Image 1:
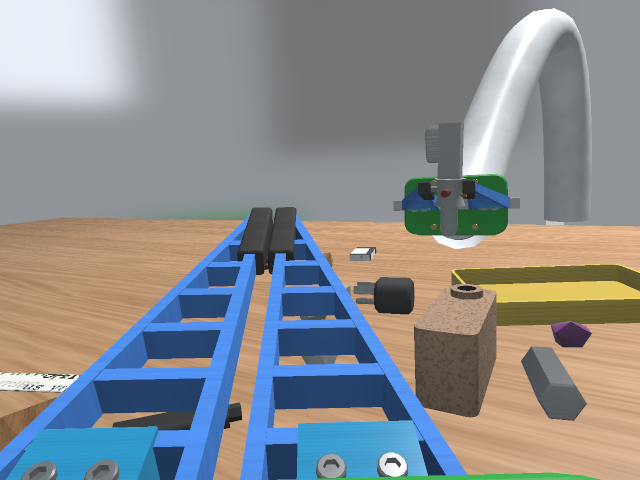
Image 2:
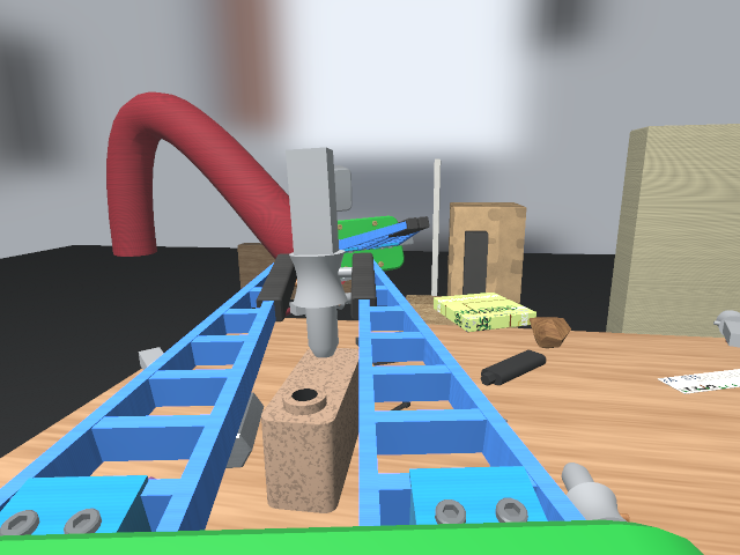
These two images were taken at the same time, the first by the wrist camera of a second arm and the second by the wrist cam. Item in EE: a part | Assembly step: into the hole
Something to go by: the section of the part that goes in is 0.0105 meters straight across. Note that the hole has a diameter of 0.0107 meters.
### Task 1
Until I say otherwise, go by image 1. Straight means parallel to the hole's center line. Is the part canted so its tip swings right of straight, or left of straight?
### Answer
Left

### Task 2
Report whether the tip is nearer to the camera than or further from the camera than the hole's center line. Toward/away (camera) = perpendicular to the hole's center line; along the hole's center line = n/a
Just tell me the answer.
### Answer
further

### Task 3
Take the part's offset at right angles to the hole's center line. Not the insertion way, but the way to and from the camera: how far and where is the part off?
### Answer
23.1 mm too far from the camera
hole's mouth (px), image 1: [466, 288]
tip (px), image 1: [448, 235]
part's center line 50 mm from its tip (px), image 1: [450, 154]
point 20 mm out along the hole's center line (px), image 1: [466, 254]
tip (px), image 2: [324, 354]
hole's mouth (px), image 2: [304, 394]
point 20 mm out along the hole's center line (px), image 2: [302, 349]
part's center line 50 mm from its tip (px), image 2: [314, 209]
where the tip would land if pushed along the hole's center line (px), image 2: [327, 424]
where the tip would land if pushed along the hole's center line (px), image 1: [449, 277]

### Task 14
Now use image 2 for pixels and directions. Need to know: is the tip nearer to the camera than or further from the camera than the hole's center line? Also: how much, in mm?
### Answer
nearer, 23.9 mm

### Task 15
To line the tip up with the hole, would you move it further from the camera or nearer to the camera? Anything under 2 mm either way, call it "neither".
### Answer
further
